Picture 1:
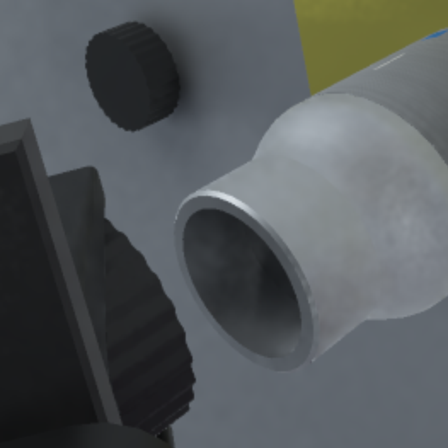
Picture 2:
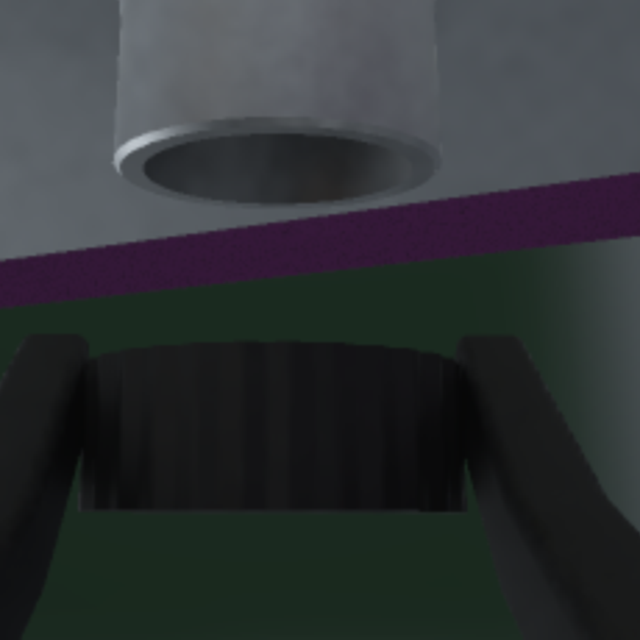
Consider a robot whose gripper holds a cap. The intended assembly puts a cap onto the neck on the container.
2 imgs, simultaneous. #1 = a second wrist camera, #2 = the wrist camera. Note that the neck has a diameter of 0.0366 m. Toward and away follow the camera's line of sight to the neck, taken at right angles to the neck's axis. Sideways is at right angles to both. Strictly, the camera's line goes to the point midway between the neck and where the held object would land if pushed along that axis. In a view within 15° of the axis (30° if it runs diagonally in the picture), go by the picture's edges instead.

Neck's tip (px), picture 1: (237, 282)
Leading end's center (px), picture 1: (117, 311)
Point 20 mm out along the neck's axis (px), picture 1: (156, 337)
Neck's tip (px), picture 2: (277, 172)
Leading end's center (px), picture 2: (272, 365)
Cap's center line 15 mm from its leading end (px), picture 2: (272, 509)
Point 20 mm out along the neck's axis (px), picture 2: (277, 359)
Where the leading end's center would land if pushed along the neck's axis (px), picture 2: (272, 199)
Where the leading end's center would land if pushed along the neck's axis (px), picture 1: (192, 264)

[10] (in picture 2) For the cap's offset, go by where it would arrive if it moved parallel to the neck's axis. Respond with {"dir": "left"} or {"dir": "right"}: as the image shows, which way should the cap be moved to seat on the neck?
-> {"dir": "right"}

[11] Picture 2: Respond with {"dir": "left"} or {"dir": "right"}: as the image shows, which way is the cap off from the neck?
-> {"dir": "left"}

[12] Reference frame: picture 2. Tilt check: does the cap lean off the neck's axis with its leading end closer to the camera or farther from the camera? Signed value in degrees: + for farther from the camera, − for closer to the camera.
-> 0

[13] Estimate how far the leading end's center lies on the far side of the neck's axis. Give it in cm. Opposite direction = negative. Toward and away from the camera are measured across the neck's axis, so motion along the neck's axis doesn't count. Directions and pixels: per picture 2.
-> 1.26

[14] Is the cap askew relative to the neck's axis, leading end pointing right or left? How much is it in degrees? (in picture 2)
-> 0 degrees

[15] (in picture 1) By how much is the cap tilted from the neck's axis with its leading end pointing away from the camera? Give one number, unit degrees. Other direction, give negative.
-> 0
